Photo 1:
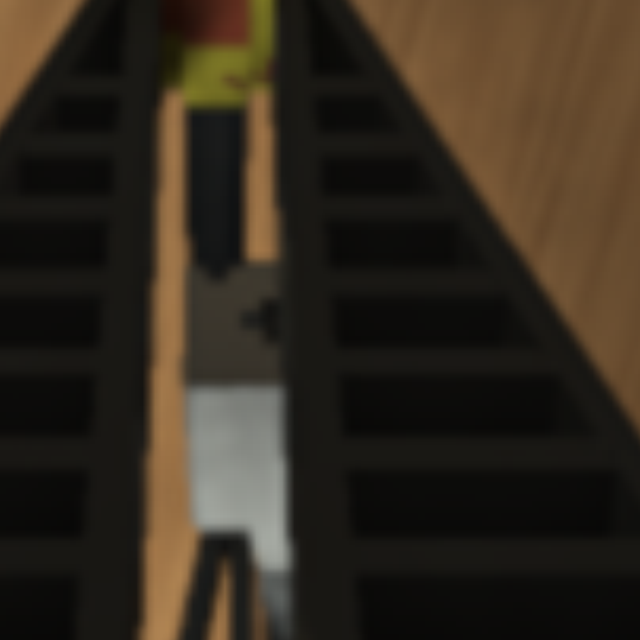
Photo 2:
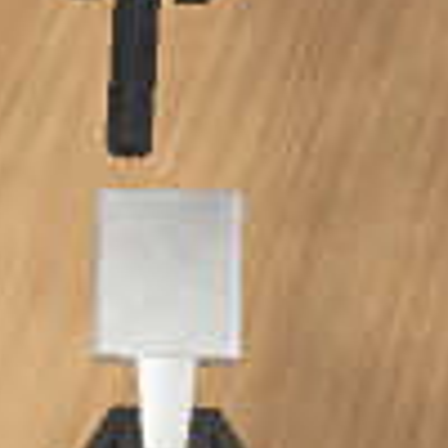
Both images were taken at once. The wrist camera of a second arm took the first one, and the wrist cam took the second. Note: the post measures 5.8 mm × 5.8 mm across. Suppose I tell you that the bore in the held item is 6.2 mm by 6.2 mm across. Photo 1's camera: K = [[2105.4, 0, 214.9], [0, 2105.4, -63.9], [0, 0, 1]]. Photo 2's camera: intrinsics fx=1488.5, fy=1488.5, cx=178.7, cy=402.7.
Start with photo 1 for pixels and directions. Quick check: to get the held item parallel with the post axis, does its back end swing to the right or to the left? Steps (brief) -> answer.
Leading end at [273, 319]
30 mm back along its center line: [279, 527]
If it were straight, that would be at [268, 529]
The difference has a component of 10.8 px to the right
At about 9.71 px/mm, that's 10.8 / 9.71 = 1.1 mm
Its back end leans asin(1.1 / 30) = 2° that way, so its leading end points to the left
Answer: Left
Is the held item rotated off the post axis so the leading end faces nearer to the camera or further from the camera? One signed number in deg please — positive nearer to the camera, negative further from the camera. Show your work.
Leading end at [273, 319]
30 mm back along its center line: [279, 527]
If it were straight, that would be at [268, 529]
The difference has a component of 1.6 px further from the camera
At about 7.76 px/mm, that's 1.6 / 7.76 = 0.2 mm
Its back end leans asin(0.2 / 30) = 0° that way
Answer: 0
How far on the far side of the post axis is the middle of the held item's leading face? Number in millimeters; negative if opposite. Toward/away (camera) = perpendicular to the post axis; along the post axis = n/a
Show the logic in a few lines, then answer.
Photo 1: leading end at [273, 319], post at [216, 267]
Photo 2: leading end at [169, 201], post at [128, 157]
Let g be the gap along the axis, d the offset away from photo 1's camera, and s the offset to the right in photo 1
s ≈ 5.4 mm
In photo 1 it looks 4.9 mm out along the axis: 0.72 g - 0.69 d + 0.01 s = 4.9
In photo 2 it looks 5.0 mm out along the axis: 0.98 g + 0.21 d - 0.01 s = 5.0
Solving: g = 5.4 mm, d = -1.3 mm
Answer: -1.3
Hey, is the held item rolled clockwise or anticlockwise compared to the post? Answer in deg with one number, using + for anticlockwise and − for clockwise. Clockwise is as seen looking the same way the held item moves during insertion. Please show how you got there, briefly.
Across its leading end, its midline runs from [182, 322] to [364, 317]
Matched to the post, that would run from [182, 322] to [364, 317]
So it's rolled about 0°
Answer: 0
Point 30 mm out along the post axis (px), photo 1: [216, 482]
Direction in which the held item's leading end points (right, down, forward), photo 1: [-0.04, -0.82, -0.57]
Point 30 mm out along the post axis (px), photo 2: [114, 400]
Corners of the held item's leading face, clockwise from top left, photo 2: [95, 186], [244, 189], [236, 215], [101, 212]
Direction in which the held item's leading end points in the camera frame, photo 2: [0.02, -1.00, 0.05]
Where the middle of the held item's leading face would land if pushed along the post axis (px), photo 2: [172, 157]
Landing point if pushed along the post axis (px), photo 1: [274, 277]
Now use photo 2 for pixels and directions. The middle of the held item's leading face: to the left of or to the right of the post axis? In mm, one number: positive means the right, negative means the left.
5.4
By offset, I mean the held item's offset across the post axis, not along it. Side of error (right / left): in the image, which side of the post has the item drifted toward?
Right
